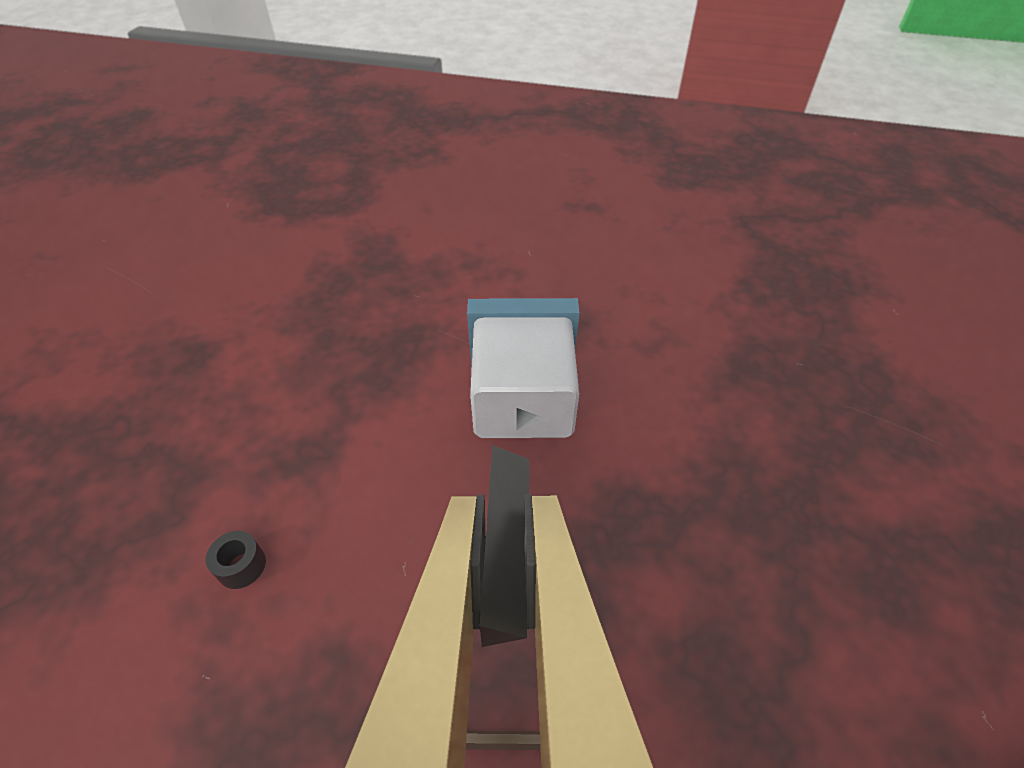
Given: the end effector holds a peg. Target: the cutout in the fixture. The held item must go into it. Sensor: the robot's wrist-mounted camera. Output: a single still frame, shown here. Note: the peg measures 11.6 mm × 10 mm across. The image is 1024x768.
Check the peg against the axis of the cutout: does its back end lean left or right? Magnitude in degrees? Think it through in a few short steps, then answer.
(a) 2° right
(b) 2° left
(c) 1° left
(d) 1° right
Tip at (505,458)
30 mm back along its center line: (500,559)
If it were straight, that would be at (504,563)
The difference has a component of 4.7 px left
At about 4.18 px/mm, that's 4.7 / 4.18 = 1.1 mm
Its back end leans asin(1.1 / 30) = 2° that way, so its tip points right
So: b

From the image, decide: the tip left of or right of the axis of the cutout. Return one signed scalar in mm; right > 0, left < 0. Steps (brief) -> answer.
Tip at (505,458), cutout at (527,419)
Gap along the axis ≈ 26.7 mm
Pushed straight in, it lands at (505,384)
Its miss has a component of 21.6 px left
Scale that way ≈ 3.2 px/mm
Offset = 21.6 / 3.2 = 6.8 mm
So: -6.8

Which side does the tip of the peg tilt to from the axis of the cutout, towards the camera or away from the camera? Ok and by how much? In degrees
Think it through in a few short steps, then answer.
Tip at (505,458)
30 mm back along its center line: (500,559)
If it were straight, that would be at (504,563)
The difference has a component of 3.7 px towards the camera
At about 1.8 px/mm, that's 3.7 / 1.8 = 2.1 mm
Its back end leans asin(2.1 / 30) = 4° that way, so its tip points away from the camera
So: away, 4°

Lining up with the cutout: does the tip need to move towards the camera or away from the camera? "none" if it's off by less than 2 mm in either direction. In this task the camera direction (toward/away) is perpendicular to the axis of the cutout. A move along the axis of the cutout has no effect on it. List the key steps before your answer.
Tip at (505,458), cutout at (527,419)
Gap along the axis ≈ 26.7 mm
Pushed straight in, it lands at (505,384)
Its miss has a component of 35.3 px towards the camera
Scale that way ≈ 2.01 px/mm
Offset = 35.3 / 2.01 = 17.6 mm
So: away
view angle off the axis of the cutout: 53°
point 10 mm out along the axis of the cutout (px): (528,444)
